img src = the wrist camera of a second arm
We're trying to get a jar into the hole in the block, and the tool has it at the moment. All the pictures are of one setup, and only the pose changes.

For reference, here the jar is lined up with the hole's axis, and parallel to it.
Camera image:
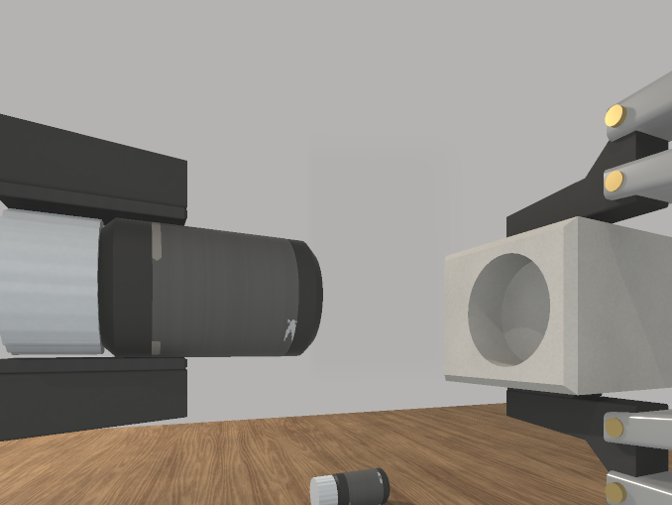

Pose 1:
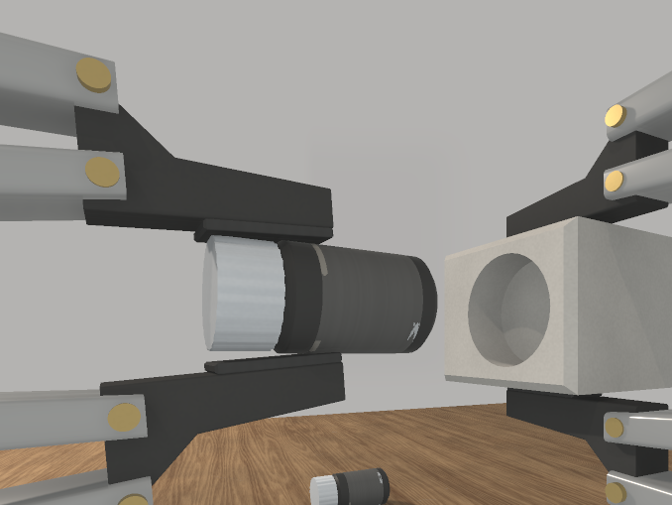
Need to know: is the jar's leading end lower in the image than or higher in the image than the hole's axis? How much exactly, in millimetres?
0 mm

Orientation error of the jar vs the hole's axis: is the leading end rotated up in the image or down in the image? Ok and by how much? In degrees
0°
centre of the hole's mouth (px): (504, 310)
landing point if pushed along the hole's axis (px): (496, 310)

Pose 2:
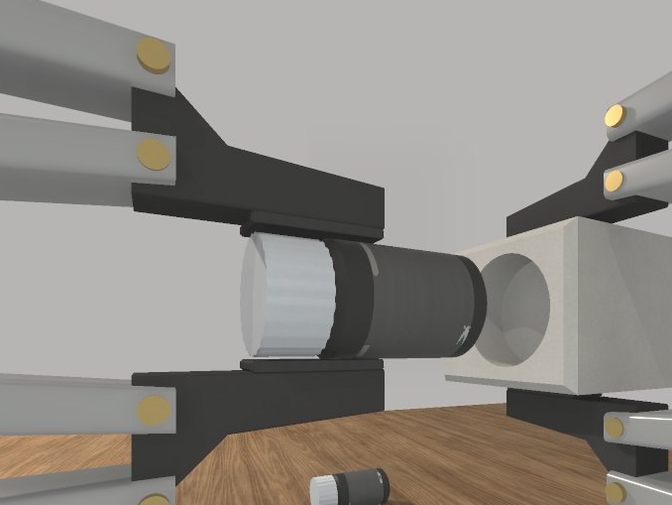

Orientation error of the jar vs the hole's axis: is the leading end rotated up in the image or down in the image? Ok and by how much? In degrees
0°
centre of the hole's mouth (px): (504, 310)
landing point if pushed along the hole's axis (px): (523, 310)

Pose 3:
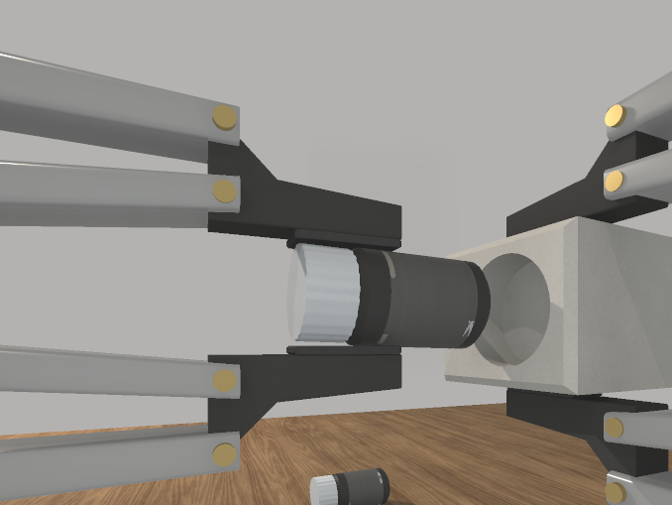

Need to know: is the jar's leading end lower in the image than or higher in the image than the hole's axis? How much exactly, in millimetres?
1 mm higher

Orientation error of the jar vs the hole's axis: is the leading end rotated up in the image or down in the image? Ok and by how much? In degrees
1° down
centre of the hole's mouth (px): (504, 310)
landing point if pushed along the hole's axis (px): (490, 307)

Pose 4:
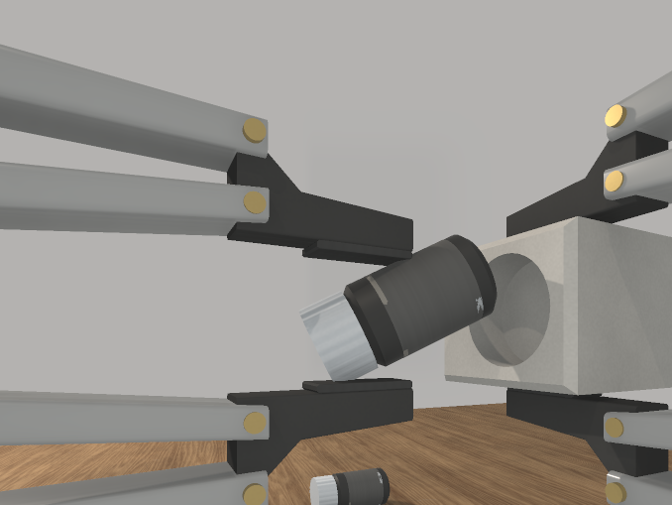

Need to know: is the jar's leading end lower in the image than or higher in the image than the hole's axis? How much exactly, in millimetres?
10 mm higher

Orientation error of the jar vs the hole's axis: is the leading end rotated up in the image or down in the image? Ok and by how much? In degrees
29° up
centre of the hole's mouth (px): (504, 310)
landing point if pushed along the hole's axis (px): (495, 274)

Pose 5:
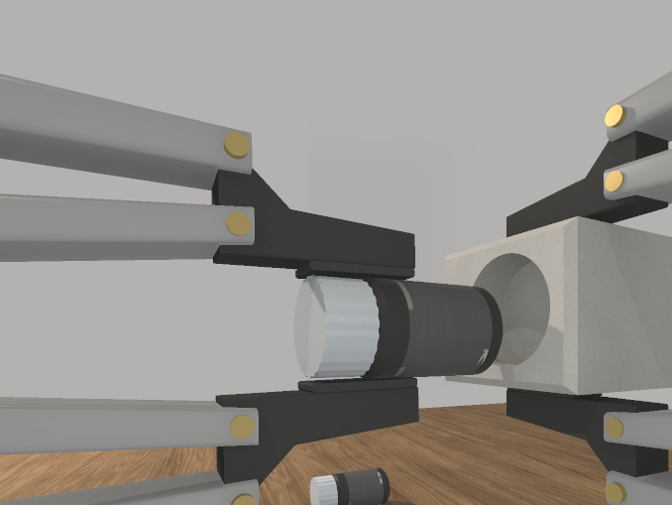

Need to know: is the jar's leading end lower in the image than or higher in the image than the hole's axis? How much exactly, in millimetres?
6 mm lower

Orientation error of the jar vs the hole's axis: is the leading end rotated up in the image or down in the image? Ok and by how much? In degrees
0°
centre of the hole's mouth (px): (504, 310)
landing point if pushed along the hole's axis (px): (496, 331)

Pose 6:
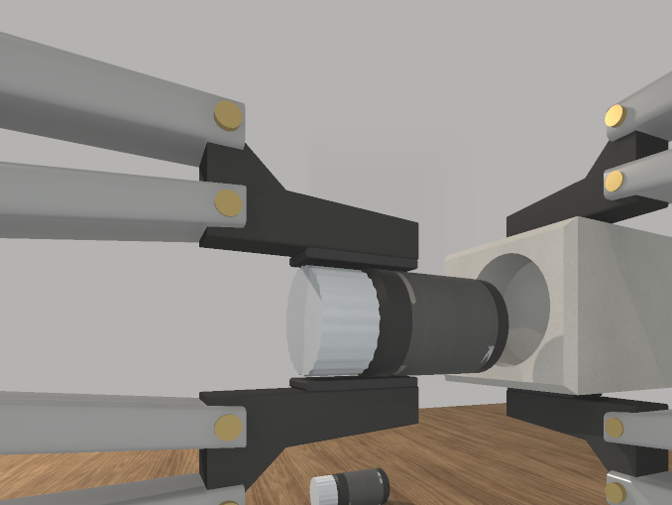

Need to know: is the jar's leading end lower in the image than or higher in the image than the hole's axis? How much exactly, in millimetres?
5 mm lower

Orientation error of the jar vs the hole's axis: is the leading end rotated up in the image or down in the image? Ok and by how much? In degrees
0°
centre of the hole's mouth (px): (504, 310)
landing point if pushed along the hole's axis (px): (509, 327)

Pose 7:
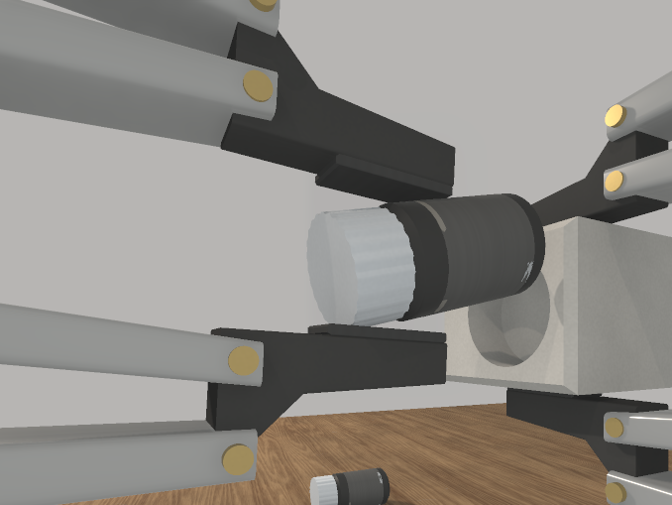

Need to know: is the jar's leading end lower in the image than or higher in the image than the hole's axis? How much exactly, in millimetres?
17 mm higher

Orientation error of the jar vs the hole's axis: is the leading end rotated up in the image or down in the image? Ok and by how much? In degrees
13° up
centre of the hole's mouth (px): (504, 310)
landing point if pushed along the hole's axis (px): (537, 249)
